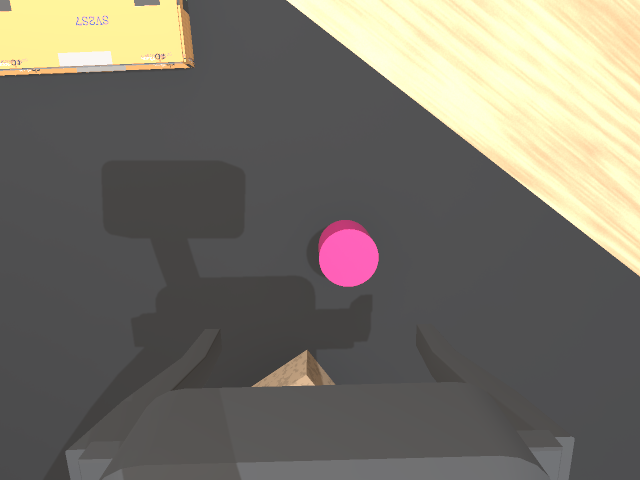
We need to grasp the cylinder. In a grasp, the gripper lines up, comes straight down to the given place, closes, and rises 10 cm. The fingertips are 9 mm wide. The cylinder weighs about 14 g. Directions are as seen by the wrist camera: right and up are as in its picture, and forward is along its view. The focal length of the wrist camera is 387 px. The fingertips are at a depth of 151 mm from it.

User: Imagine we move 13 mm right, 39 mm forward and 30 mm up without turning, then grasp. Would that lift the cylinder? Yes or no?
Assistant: Yes

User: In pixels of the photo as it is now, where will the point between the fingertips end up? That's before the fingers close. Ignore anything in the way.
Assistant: (345, 255)

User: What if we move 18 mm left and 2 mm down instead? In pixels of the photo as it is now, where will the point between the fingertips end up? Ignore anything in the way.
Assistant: (274, 343)

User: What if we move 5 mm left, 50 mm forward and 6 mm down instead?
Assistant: (309, 323)
